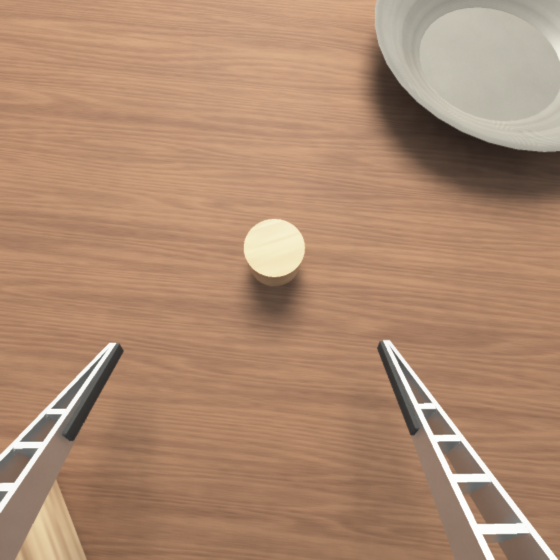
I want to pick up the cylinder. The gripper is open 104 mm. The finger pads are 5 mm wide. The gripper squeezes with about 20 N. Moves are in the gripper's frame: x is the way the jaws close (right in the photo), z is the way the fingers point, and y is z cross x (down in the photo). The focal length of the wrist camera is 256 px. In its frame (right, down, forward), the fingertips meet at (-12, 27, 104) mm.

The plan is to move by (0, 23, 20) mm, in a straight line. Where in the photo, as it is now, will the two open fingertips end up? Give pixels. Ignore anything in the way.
(156, 344) and (355, 342)

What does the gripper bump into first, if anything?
The table
